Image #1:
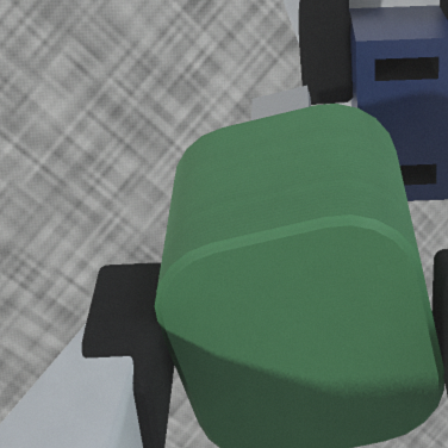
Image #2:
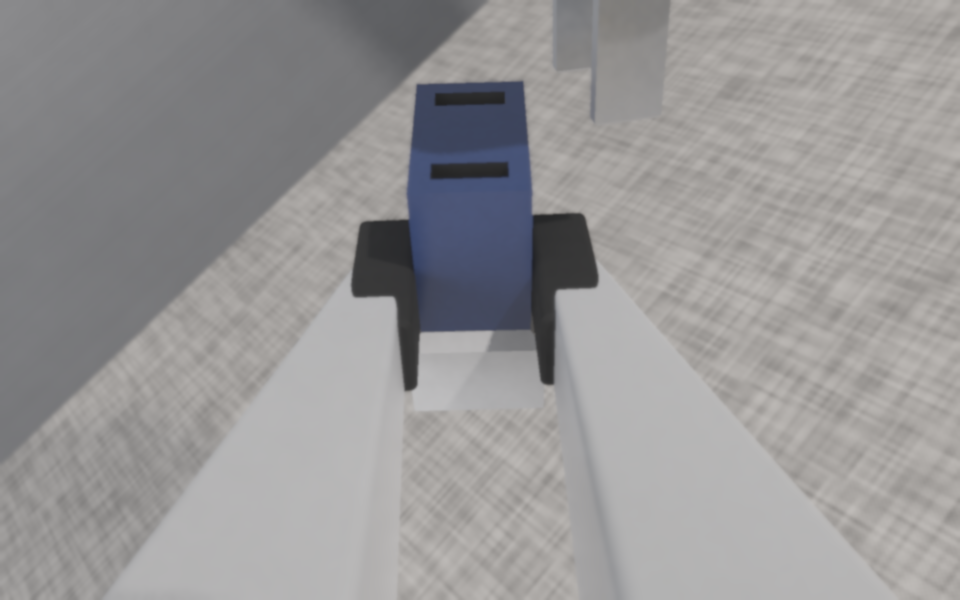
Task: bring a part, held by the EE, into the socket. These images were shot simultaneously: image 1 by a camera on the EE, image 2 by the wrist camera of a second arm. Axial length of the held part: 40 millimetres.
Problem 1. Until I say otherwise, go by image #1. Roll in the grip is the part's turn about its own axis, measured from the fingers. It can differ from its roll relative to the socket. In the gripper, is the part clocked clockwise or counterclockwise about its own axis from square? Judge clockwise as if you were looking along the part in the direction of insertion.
counterclockwise
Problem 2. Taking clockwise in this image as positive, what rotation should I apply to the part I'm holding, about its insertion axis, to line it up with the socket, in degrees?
+12°
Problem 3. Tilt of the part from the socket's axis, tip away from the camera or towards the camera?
towards
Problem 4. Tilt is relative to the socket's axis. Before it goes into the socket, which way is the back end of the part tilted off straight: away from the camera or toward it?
The back end is tilted 7° away from the camera.
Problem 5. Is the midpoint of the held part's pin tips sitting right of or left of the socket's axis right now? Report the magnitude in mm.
left, 13.1 mm
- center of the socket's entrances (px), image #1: (406, 123)
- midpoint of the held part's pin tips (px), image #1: (295, 147)
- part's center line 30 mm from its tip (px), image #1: (302, 290)
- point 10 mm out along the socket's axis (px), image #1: (414, 151)
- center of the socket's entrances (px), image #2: (469, 132)
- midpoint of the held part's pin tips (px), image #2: (603, 92)
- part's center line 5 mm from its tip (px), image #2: (605, 42)
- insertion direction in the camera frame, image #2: [0.02, 0.72, 0.69]
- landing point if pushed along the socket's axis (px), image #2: (601, 121)
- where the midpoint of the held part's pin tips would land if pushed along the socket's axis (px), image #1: (295, 138)
